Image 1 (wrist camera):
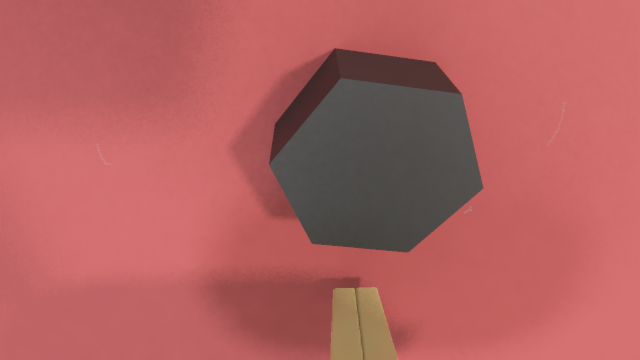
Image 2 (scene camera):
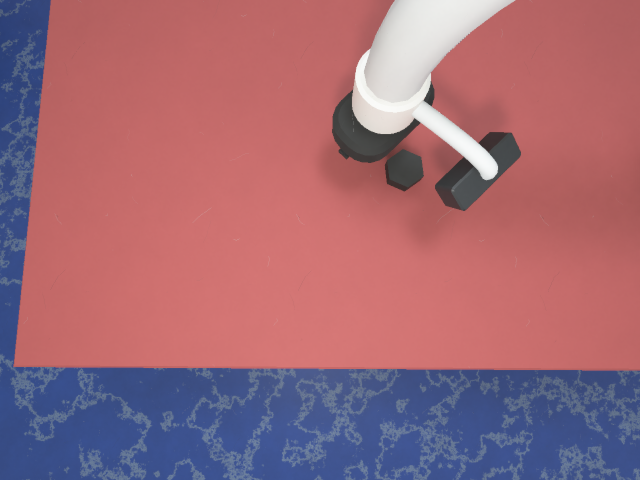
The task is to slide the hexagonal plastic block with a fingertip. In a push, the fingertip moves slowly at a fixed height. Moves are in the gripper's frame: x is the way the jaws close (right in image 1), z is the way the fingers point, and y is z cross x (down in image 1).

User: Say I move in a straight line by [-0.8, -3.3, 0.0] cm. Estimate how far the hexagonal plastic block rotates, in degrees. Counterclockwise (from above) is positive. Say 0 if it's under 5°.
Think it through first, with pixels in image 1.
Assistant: The push goes from [354, 301] to [322, 197].
In image 1, it goes mostly up.
The center of mass is at [372, 154]. Projected to the push's height, it's at [371, 147].
The push's line passes left of the center of mass.
Pushing up, left of the center of mass, turns it clockwise.
Answer: -11

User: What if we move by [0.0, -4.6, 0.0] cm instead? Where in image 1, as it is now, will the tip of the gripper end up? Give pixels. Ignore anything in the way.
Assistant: [362, 140]
